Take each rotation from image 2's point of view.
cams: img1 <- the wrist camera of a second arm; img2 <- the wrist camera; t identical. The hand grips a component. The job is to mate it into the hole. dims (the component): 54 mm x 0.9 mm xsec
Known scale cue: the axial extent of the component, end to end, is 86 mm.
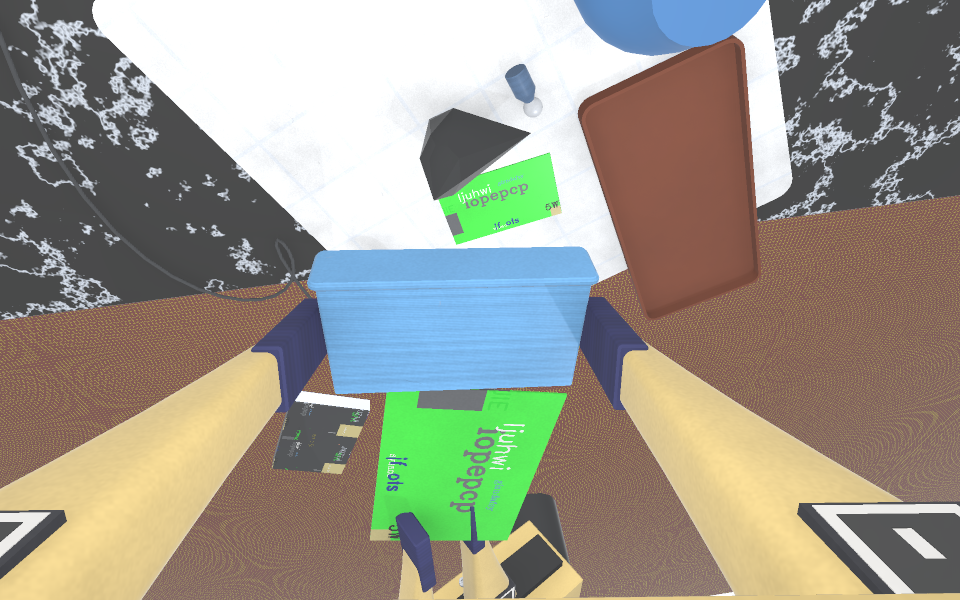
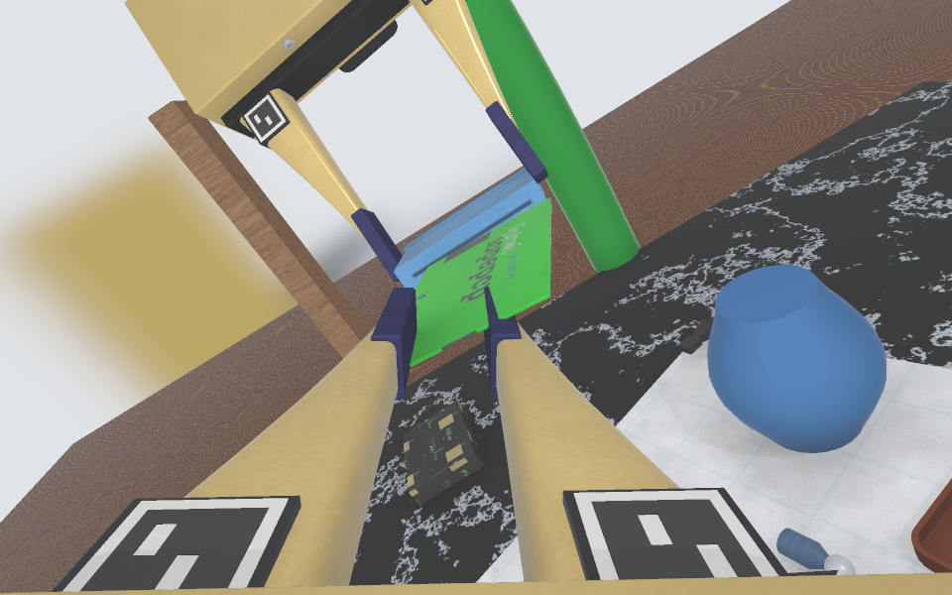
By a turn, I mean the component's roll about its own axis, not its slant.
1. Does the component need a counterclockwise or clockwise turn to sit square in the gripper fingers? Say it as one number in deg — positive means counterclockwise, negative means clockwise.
-32
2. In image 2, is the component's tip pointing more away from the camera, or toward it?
away
